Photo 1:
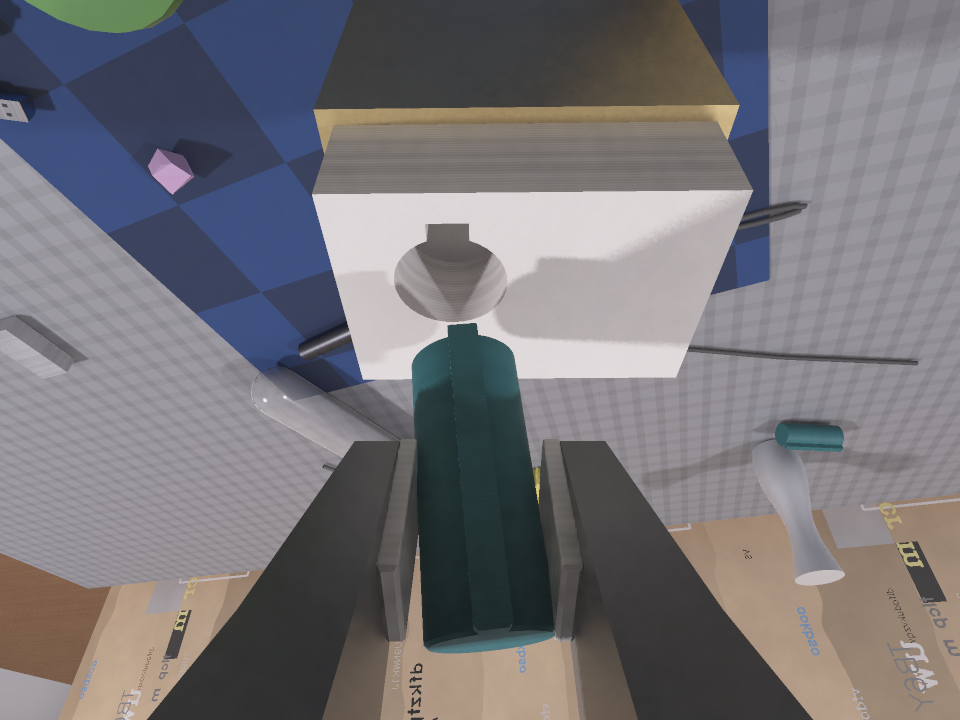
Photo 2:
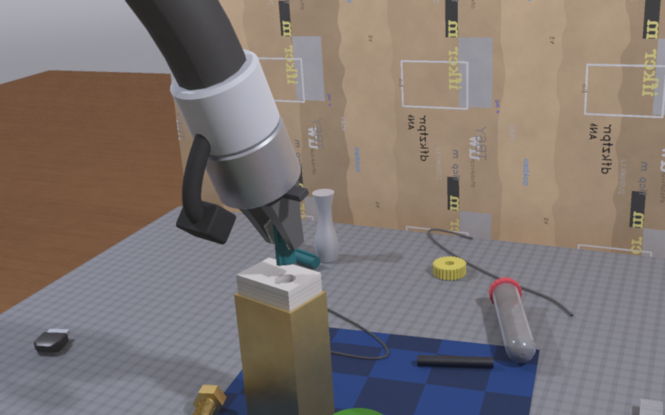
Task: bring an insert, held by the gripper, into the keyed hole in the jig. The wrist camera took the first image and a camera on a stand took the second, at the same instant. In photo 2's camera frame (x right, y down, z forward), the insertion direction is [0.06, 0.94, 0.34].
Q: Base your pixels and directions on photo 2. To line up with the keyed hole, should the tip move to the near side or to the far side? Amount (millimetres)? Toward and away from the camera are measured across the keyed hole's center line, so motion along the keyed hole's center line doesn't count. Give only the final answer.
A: 5.4 mm to the near side
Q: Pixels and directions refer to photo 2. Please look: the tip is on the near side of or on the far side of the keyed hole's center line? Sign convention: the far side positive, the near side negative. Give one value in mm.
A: 5.4
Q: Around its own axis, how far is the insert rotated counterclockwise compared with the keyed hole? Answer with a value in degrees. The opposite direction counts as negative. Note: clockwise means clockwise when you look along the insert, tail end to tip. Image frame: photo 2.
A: -1
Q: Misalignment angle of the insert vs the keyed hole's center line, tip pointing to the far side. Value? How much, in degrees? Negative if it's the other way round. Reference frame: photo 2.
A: -8
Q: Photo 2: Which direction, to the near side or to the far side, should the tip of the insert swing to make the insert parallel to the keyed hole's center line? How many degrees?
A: 8° to the far side
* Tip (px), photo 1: [463, 363]
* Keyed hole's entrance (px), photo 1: [450, 283]
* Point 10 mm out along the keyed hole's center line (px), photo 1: [448, 329]
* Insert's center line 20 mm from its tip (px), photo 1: [475, 488]
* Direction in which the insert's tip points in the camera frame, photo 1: [-0.10, -0.83, 0.55]
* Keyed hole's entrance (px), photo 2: [285, 278]
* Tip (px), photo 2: [286, 263]
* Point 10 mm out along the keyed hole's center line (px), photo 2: [284, 267]
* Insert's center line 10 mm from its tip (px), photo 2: [285, 251]
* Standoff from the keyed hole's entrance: 11.8 mm
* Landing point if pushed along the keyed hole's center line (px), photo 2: [287, 275]
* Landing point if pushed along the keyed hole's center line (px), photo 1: [464, 307]
